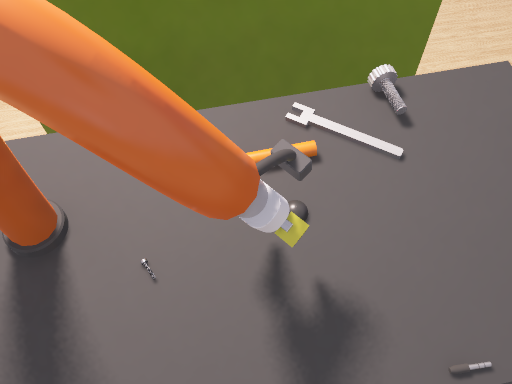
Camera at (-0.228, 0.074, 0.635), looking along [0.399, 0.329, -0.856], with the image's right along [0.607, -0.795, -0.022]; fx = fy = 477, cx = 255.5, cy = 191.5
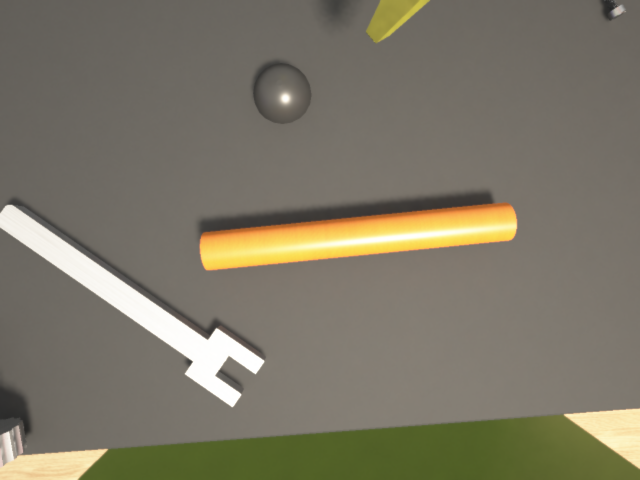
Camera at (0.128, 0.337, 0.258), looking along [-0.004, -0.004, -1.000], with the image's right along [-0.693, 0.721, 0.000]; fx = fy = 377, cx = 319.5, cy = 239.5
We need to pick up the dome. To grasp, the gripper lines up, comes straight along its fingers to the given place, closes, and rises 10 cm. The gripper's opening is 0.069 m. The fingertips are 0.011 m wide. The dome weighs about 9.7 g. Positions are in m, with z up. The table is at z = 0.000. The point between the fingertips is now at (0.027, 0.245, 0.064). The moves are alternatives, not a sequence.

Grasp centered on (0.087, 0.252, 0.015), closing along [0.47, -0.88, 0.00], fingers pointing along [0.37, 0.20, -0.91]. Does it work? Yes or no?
No

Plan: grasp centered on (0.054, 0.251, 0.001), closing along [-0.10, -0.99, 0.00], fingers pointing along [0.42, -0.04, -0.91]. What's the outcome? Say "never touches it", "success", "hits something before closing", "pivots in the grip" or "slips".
hits something before closing
